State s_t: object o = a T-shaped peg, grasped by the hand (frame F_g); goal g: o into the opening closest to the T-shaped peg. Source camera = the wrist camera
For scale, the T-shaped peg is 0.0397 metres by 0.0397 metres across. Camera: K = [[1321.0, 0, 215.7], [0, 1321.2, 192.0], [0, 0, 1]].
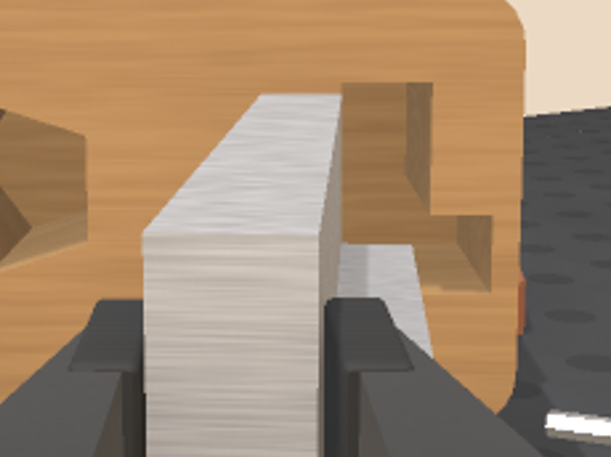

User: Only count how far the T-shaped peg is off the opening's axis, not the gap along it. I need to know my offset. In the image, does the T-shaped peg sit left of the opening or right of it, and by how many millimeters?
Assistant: Left of it, 17.6 mm
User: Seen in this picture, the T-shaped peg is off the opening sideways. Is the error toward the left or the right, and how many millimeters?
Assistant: Toward the left, 17.6 mm
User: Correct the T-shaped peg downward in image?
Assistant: Yes
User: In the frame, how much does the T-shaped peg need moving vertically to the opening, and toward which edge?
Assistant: 2.5 mm, toward the bottom edge
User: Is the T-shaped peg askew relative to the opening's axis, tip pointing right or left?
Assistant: right
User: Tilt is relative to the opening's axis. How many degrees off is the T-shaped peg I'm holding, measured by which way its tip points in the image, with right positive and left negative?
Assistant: 4°
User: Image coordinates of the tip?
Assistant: [301, 204]
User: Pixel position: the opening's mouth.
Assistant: [385, 189]
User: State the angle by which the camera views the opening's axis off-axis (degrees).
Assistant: 11°
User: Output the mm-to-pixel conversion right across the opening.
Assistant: 4.9
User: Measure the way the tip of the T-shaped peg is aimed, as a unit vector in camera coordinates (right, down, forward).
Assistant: [0.11, -0.16, 0.98]
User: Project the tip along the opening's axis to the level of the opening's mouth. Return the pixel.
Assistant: [298, 177]
